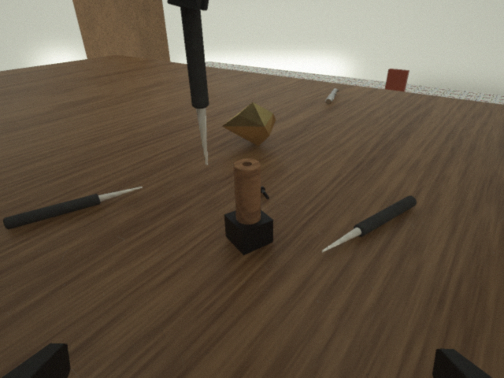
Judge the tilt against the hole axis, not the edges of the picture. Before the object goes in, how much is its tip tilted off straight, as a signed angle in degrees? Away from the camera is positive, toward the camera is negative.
+2°
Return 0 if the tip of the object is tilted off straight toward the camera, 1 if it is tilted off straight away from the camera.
1
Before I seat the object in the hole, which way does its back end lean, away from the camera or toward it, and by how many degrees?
Toward the camera, by 2 degrees.
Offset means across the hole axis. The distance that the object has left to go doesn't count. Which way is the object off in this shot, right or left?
It's off to the left.
